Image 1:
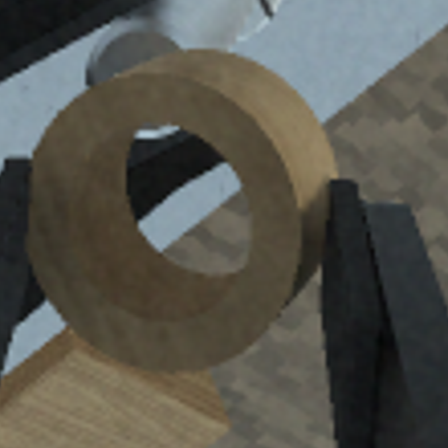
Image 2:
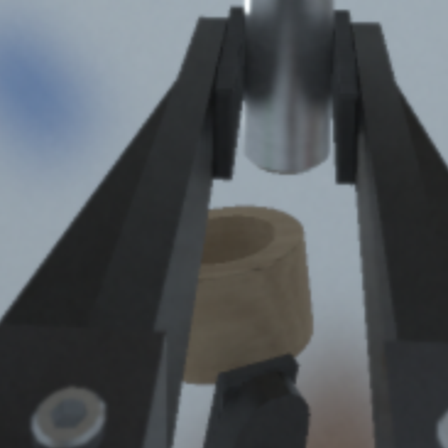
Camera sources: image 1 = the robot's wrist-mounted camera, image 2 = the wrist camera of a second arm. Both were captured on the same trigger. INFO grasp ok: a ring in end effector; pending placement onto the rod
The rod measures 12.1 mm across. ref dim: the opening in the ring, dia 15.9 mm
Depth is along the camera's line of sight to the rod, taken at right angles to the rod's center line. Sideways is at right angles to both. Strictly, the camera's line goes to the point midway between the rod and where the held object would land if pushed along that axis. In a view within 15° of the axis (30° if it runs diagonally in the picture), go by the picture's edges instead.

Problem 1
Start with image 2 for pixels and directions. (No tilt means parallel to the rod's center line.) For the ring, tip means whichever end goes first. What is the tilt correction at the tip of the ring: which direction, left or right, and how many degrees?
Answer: Right, 7°
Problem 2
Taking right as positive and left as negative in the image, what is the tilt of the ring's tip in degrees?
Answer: -7°
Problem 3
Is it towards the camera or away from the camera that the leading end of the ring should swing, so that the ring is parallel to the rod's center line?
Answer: towards
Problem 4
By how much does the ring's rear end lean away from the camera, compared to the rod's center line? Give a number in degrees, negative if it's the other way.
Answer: -9
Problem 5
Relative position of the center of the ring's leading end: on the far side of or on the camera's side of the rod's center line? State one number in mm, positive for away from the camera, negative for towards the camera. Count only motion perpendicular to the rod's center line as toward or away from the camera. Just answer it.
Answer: 5.0
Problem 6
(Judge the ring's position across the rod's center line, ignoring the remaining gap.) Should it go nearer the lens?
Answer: Yes
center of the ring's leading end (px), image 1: [208, 184]
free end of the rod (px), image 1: [143, 80]
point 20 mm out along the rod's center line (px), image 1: [103, 131]
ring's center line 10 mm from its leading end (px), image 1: [170, 212]
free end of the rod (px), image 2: [286, 156]
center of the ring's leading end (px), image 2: [221, 238]
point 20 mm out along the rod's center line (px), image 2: [282, 296]
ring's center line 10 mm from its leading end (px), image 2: [227, 311]
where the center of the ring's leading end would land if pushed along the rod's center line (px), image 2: [223, 137]
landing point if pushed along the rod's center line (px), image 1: [227, 140]
